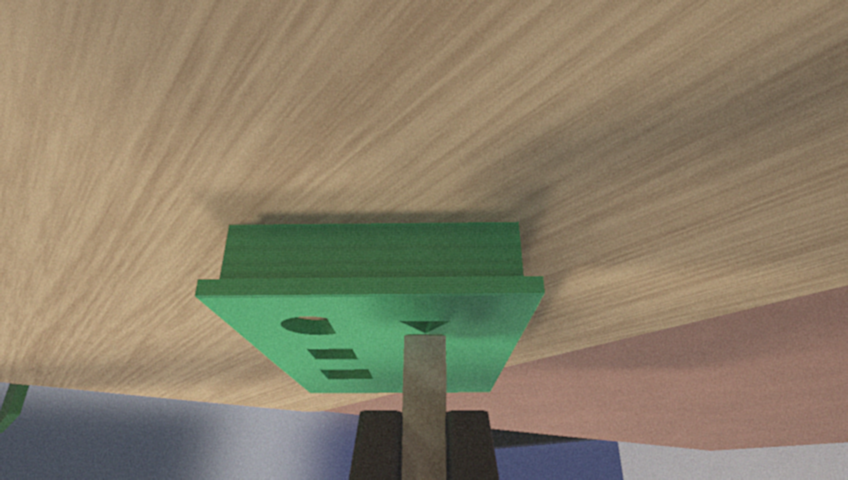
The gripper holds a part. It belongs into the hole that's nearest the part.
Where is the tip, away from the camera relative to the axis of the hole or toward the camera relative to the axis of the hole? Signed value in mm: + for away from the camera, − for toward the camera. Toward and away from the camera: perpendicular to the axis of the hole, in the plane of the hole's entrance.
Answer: 3.1
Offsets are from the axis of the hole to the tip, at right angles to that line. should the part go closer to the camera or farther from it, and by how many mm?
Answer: closer to the camera, 3.1 mm
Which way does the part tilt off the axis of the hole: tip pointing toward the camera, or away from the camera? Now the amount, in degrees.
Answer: 0°
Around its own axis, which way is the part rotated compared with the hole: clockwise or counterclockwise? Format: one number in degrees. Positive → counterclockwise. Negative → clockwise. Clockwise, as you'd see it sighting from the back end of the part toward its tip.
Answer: -1
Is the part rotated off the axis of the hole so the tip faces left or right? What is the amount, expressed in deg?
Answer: Right, 1°
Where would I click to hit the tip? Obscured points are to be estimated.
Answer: (425, 336)
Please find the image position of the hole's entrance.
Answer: (425, 325)
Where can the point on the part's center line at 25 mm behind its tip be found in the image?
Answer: (424, 450)
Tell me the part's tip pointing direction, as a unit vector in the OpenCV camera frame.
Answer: [0.01, -0.90, 0.44]
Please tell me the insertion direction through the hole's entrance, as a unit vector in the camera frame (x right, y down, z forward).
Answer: [0.00, -0.90, 0.44]
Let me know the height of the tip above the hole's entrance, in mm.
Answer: 1.8 mm
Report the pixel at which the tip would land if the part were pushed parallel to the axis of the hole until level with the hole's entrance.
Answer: (424, 329)
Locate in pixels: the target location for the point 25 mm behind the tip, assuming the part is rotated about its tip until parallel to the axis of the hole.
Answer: (425, 450)
